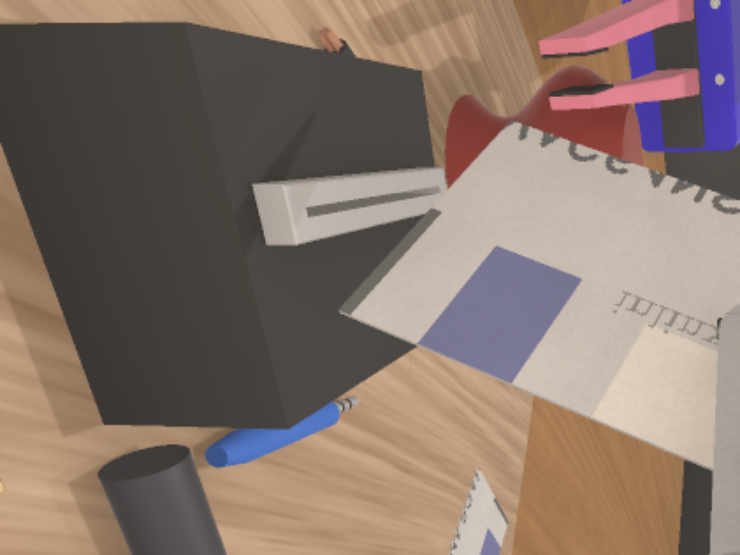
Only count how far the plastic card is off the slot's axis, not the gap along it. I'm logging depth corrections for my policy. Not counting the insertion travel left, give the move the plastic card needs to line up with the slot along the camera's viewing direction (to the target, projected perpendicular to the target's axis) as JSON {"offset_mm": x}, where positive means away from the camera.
{"offset_mm": 22.8}

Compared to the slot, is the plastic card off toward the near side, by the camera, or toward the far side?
Toward the near side, 22.8 mm.

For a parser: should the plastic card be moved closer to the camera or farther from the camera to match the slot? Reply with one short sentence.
It should be moved farther from the camera.

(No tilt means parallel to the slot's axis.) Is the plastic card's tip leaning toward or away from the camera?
It's leaning away from the camera.

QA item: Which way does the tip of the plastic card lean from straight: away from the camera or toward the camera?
The tip leans 11° away from the camera.

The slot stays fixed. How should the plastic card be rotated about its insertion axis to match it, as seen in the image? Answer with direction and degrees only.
clockwise 38 degrees

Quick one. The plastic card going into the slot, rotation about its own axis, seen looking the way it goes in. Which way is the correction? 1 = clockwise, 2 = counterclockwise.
1

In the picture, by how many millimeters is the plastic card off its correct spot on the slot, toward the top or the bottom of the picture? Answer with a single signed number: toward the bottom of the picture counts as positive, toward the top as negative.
+1.4 mm

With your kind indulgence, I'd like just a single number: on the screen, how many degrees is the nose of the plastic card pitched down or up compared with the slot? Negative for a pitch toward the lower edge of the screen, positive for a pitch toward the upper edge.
+18°
